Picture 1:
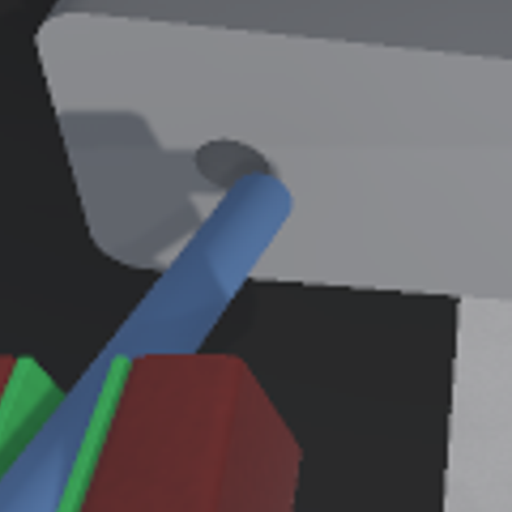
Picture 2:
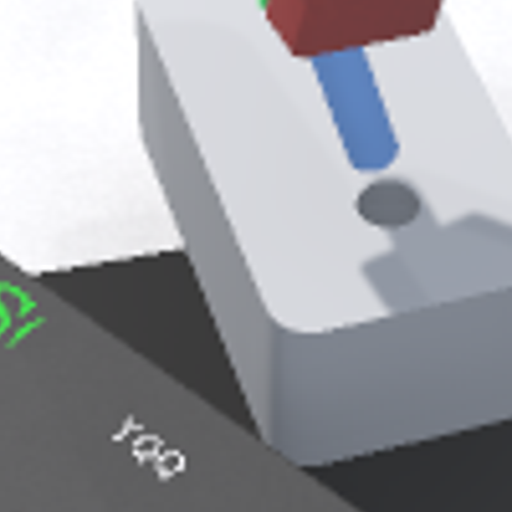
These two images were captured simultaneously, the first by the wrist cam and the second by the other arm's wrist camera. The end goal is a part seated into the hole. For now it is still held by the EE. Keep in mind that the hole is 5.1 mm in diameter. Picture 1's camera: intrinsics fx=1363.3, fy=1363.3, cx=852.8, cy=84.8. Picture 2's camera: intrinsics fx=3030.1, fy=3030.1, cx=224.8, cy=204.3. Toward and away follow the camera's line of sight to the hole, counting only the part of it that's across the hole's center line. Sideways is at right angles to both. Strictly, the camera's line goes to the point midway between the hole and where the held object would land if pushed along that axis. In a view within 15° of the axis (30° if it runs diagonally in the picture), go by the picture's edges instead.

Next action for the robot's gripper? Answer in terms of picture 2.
Tilt the part's rear end 14° right and 8° farther from the camera, pivoting on its leading end. Shift the part 1.4 mm right and 2.6 mm closer to the camera. Then guide it straight in.

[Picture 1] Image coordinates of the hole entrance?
(232, 165)

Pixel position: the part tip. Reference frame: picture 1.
(261, 199)

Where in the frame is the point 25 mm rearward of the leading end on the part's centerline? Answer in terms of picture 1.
(89, 434)

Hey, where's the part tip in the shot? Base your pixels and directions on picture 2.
(373, 151)

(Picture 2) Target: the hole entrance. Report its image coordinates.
(388, 204)

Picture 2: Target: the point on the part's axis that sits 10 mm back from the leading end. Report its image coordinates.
(345, 75)

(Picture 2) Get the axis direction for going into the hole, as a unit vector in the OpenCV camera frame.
[0.00, 0.68, 0.73]

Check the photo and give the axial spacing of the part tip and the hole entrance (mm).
3.3 mm

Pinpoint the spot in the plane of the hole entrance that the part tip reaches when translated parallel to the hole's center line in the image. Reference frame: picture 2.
(371, 179)

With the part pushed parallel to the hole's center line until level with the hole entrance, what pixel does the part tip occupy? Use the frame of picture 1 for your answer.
(275, 166)
